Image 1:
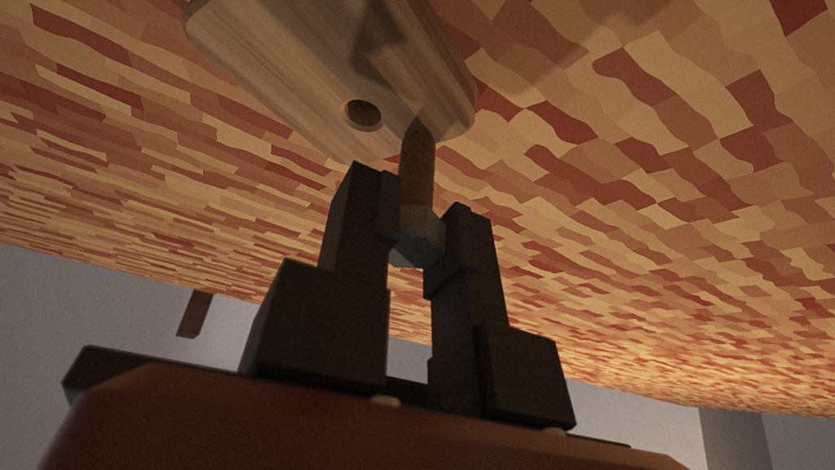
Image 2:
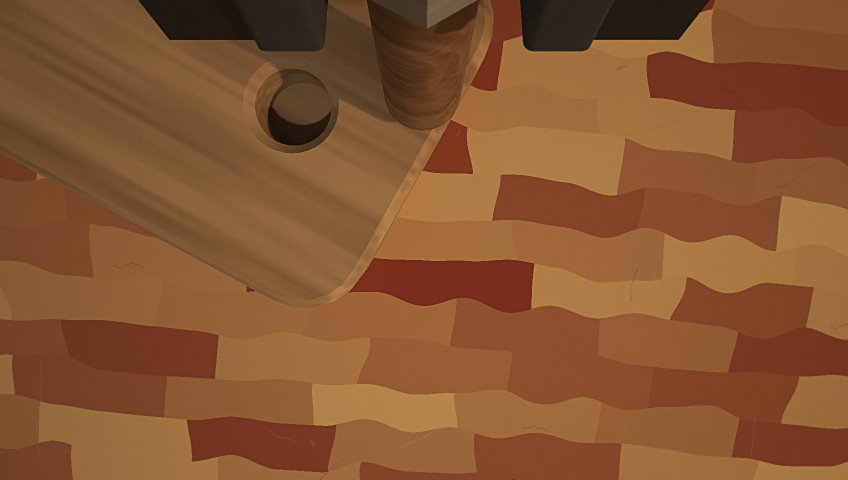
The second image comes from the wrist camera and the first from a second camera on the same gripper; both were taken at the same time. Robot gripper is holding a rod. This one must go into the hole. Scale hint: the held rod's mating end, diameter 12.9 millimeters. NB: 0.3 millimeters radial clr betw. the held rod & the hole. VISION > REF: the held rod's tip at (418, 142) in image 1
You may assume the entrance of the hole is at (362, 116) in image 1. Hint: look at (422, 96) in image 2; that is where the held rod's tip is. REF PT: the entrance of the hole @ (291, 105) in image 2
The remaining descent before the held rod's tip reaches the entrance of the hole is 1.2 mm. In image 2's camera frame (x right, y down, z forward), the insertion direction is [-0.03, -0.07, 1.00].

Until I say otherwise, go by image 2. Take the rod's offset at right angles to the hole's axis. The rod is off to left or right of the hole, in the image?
Right
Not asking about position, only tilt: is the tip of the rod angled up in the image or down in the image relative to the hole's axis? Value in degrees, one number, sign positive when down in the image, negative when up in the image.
11
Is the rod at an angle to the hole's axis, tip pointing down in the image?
Yes
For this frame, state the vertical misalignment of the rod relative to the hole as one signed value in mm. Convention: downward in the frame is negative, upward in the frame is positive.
+1.4 mm
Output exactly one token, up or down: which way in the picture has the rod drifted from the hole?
up
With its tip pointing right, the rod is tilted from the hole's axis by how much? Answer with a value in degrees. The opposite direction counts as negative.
1
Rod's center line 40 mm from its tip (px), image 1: (411, 229)
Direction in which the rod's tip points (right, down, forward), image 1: [0.06, -0.82, 0.56]
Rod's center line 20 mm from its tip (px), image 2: (422, 29)
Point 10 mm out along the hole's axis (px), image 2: (274, 90)
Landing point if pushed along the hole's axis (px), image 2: (422, 98)
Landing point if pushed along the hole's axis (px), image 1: (419, 140)
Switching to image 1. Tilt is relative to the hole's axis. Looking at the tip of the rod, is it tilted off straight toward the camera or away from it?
Away
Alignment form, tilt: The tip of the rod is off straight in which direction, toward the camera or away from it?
The tip is off straight by 11° away from the camera.
